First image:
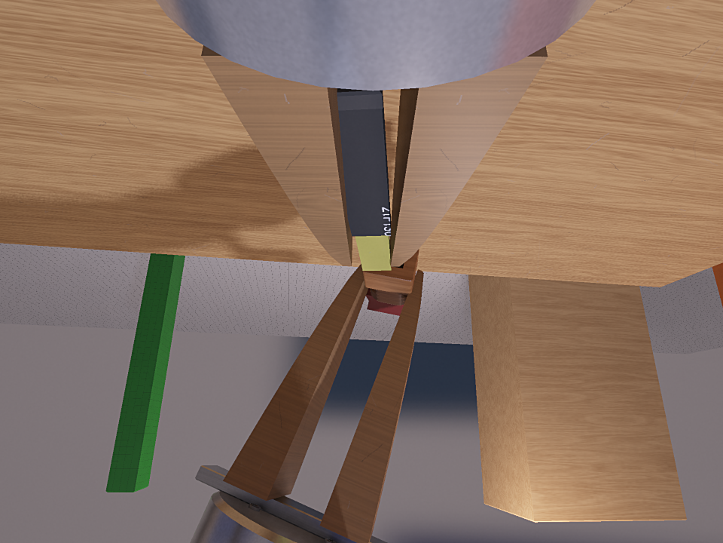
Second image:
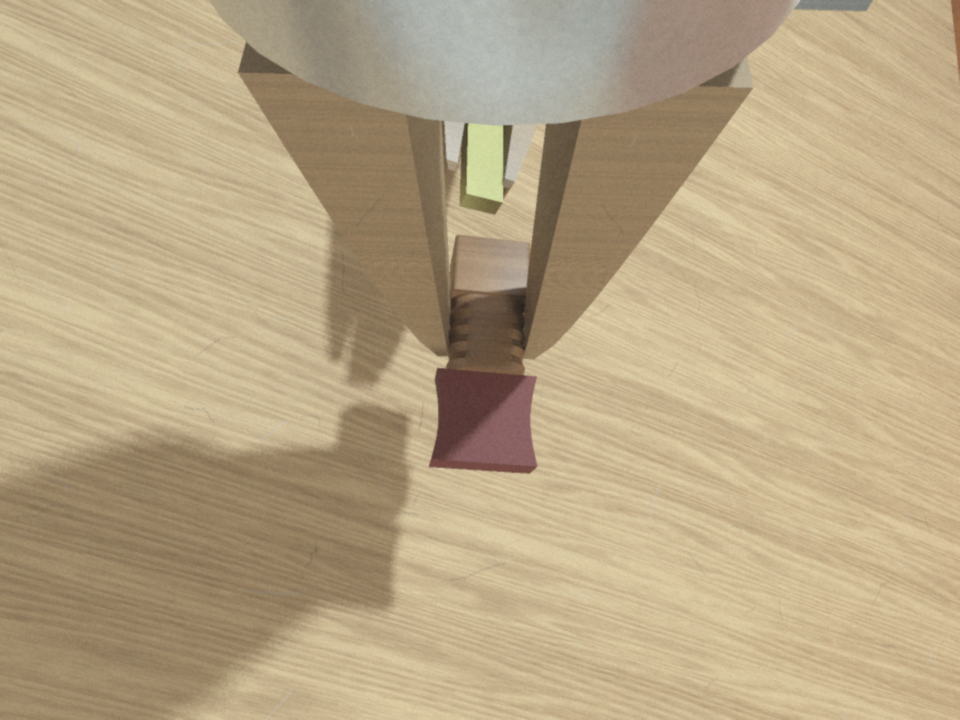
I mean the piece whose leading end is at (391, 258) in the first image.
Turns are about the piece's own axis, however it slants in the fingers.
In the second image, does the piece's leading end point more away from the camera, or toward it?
away
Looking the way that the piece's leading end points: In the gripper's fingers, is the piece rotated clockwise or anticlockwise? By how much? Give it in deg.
clockwise, 8.2°
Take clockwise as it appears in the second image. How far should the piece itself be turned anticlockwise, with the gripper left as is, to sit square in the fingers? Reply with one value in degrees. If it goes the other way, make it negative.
8.2
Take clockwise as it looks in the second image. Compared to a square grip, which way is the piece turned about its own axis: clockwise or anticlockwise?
clockwise
